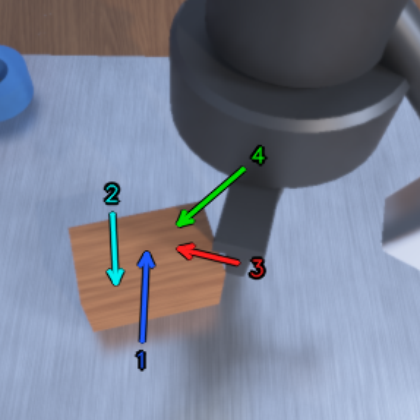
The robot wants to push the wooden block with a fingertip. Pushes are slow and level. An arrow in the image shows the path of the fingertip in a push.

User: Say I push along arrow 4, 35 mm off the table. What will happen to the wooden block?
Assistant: It slides along with almost no turn.
